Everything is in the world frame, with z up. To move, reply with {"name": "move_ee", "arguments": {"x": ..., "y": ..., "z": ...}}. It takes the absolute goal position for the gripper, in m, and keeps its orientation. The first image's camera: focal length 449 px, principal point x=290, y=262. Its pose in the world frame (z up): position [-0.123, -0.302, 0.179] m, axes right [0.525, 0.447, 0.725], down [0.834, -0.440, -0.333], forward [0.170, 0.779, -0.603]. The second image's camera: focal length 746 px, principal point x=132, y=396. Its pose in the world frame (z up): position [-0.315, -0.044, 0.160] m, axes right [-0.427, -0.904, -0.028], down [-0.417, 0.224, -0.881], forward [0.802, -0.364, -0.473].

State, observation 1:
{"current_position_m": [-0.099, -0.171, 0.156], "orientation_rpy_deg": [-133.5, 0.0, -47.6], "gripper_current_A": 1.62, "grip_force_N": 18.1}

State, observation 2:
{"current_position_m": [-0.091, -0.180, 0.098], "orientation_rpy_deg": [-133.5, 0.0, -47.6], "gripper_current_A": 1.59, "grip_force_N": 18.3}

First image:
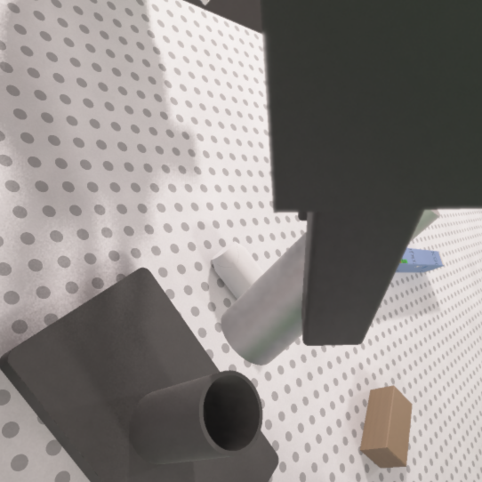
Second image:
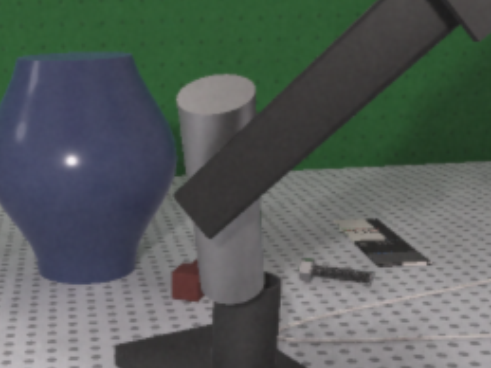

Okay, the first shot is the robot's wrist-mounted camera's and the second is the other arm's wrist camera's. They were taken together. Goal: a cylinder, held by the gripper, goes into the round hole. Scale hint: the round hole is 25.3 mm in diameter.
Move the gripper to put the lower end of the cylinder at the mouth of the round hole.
{"name": "move_ee", "arguments": {"x": -0.074, "y": -0.199, "z": 0.090}}
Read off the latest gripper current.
1.59 A
